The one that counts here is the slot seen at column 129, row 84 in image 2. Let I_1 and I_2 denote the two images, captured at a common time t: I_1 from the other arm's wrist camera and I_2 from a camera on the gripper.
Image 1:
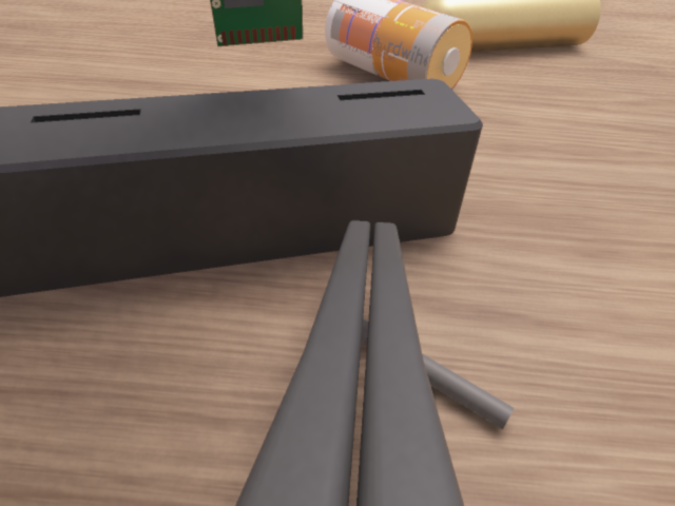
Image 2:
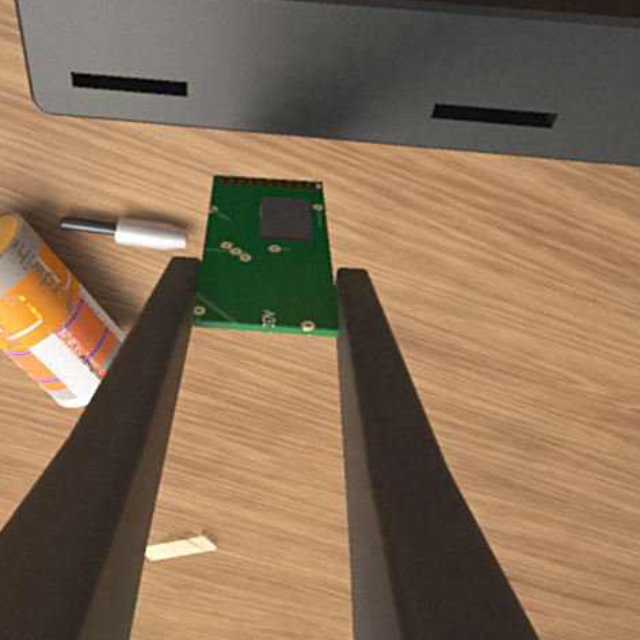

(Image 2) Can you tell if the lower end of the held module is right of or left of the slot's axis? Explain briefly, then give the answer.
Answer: Tip at (267, 181), slot at (129, 84)
Gap along the axis ≈ 10.8 mm
Pushed straight in, it lands at (270, 152)
Its miss has a component of 152.6 px right
Scale that way ≈ 4.68 px/mm
Offset = 152.6 / 4.68 = 32.6 mm
Answer: right
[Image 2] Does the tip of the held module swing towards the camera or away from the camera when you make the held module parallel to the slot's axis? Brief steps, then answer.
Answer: Tip at (267, 181)
30 mm back along its center line: (266, 263)
If it were straight, that would be at (258, 278)
The difference has a component of 15.1 px towards the camera
At about 4.27 px/mm, that's 15.1 / 4.27 = 3.5 mm
Its tail end leans asin(3.5 / 30) = 7° that way, so its tip points away from the camera
Answer: towards
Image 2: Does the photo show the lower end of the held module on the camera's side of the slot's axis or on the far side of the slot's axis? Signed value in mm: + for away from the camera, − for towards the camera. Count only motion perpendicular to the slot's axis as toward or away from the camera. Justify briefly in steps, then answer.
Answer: Image 2: tip at (267, 181), slot at (129, 84)
Image 1: tip at (260, 42), slot at (381, 94)
Let g be the gap along the axis, d the offset away from image 2's camera, and s the offset to the right in image 2
s ≈ 32.6 mm
In image 2 it looks 5.6 mm out along the axis: 0.5 g + 0.84 d - 0.19 s = 5.6
In image 1 it looks 10.6 mm out along the axis: 0.91 g + 0.4 d - 0.07 s = 10.6
Solving: g = 10.8 mm, d = 7.6 mm
Answer: 7.6
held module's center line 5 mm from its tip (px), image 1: (258, 23)
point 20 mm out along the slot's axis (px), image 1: (389, 16)
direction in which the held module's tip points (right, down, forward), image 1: [-0.03, 0.65, 0.76]
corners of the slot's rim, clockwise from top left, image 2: (70, 71), (187, 81), (187, 97), (72, 87)
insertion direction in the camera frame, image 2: [0.10, -0.71, 0.70]
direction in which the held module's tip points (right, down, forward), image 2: [0.06, -0.63, 0.78]
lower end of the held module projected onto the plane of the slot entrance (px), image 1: (263, 81)
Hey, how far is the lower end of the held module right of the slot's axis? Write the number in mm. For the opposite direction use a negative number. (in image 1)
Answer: -32.9
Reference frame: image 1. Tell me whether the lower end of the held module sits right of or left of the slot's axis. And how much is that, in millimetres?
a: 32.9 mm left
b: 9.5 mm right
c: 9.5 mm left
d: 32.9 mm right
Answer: a
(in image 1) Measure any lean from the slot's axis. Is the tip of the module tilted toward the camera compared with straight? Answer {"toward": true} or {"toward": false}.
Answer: {"toward": false}
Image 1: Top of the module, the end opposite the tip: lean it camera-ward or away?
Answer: Away
